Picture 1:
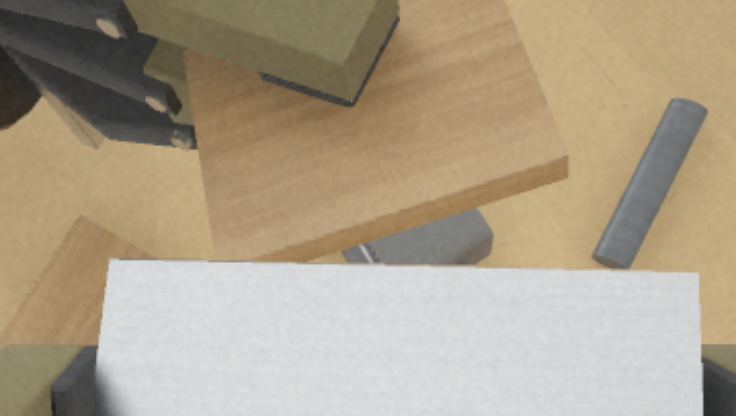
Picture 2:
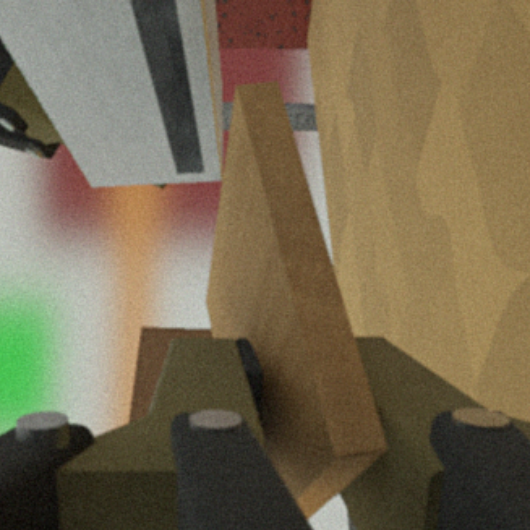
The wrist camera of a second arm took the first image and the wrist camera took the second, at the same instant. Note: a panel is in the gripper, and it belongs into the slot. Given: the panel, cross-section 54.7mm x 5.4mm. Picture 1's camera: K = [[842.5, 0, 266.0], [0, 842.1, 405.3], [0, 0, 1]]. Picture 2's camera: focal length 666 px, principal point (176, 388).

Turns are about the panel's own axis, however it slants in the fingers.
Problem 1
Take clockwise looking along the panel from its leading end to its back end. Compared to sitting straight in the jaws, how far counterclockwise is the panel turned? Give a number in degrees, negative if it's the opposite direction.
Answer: +2.7
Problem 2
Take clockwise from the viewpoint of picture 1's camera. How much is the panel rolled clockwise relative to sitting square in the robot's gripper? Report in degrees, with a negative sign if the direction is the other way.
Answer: -2.7
